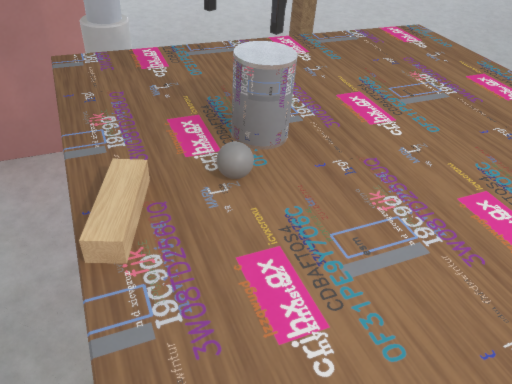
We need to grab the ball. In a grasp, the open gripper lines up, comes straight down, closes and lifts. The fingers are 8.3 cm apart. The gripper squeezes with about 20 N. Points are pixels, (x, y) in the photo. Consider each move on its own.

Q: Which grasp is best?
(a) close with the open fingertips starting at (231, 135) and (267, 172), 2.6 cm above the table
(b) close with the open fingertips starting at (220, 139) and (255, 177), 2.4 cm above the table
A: (b)
